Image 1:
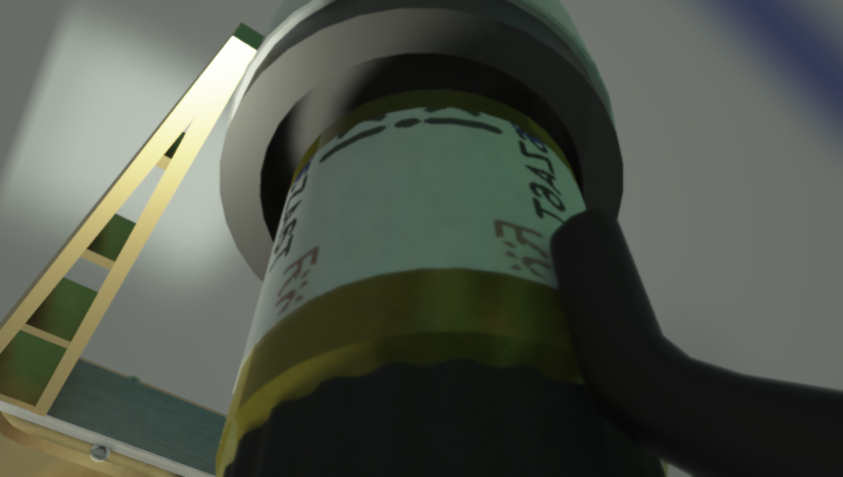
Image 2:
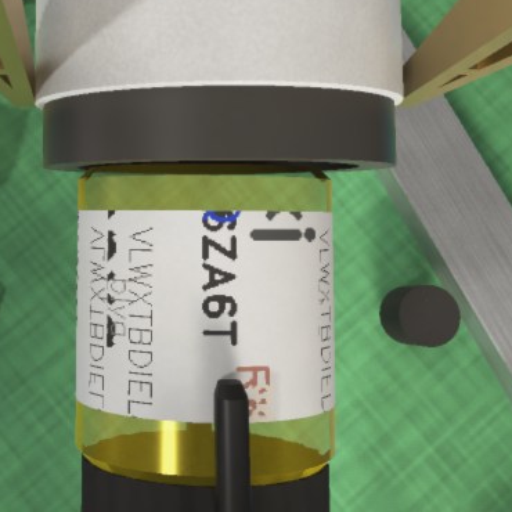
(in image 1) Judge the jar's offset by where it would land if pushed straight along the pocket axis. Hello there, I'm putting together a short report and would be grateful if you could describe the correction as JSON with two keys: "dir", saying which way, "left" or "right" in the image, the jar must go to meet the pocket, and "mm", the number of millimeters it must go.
{"dir": "left", "mm": 1.8}
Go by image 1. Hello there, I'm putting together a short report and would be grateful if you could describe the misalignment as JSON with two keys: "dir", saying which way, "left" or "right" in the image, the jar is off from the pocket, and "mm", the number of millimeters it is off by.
{"dir": "right", "mm": 1.8}
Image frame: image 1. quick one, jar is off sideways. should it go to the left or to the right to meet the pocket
to the left
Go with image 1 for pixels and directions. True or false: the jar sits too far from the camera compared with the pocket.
True
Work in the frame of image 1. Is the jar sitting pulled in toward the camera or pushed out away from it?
Pushed out away from the camera, 1.6 mm.
